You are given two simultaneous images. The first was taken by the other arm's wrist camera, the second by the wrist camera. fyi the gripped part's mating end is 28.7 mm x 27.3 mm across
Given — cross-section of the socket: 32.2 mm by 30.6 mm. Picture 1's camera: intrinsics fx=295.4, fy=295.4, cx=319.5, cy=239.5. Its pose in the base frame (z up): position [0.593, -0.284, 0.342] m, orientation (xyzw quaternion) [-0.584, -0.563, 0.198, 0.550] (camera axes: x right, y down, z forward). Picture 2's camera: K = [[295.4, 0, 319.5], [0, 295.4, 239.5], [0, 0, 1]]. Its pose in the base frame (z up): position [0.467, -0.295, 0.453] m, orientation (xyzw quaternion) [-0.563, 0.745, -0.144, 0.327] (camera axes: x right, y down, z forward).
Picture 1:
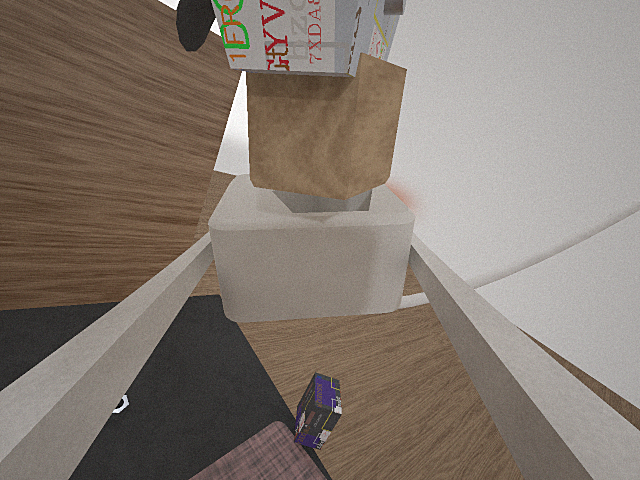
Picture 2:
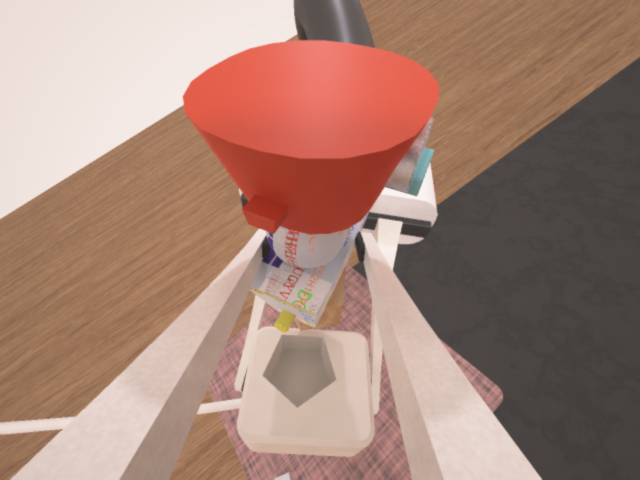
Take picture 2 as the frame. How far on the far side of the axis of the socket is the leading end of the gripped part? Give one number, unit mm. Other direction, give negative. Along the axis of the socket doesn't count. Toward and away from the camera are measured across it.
24.5

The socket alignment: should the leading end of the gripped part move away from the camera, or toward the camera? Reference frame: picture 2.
toward

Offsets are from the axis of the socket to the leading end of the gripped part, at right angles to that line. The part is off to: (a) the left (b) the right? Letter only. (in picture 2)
b

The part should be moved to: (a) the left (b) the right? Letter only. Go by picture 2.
a

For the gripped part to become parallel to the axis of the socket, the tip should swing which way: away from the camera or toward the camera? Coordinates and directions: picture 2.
toward

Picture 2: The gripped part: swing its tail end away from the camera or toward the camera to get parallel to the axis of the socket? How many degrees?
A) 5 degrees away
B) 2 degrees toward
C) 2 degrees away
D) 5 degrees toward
C

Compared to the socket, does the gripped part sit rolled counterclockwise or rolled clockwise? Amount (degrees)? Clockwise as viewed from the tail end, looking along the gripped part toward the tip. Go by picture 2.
23 degrees clockwise

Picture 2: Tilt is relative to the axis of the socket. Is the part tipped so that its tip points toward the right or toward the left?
Its tip points toward the right.

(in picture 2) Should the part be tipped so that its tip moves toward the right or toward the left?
Its tip should move toward the left.

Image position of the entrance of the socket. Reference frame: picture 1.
(325, 195)

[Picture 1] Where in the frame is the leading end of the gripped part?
(317, 179)

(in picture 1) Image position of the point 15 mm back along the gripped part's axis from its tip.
(321, 100)

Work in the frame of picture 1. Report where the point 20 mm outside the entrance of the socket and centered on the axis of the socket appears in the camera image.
(326, 124)

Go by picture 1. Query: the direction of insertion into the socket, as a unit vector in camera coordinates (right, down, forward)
[-0.01, 0.89, 0.46]

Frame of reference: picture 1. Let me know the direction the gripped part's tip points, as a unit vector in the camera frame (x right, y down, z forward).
[-0.06, 0.91, 0.42]

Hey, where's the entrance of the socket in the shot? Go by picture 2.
(300, 365)

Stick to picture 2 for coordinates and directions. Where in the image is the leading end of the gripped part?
(315, 304)

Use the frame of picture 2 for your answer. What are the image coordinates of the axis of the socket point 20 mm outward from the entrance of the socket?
(301, 347)

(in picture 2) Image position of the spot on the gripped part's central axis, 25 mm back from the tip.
(315, 275)

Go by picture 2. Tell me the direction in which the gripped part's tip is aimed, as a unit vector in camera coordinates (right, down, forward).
[-0.01, 0.64, 0.77]

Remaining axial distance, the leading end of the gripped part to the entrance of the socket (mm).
11.6 mm

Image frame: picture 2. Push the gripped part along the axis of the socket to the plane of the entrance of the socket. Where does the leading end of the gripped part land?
(313, 316)

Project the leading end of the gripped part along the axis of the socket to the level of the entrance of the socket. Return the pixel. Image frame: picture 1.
(317, 230)
